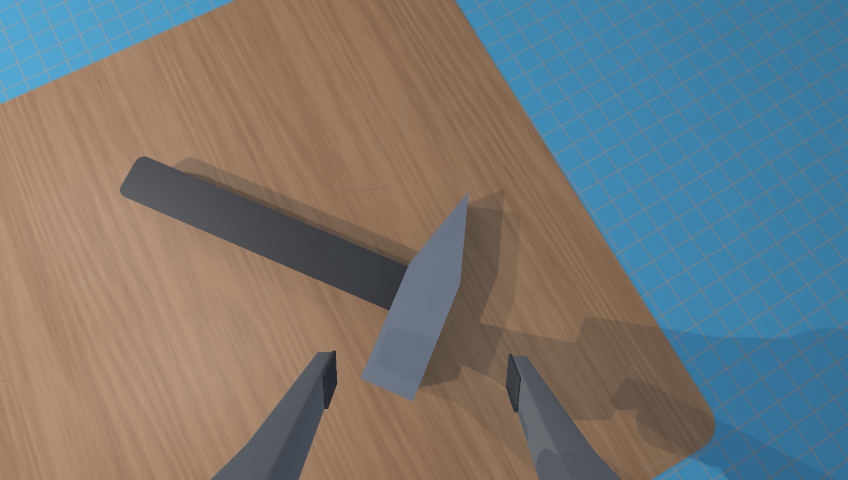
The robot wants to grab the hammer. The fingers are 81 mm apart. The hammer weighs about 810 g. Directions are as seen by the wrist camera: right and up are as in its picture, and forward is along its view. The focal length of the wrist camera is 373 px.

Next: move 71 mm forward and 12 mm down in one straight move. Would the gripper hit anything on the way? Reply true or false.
true
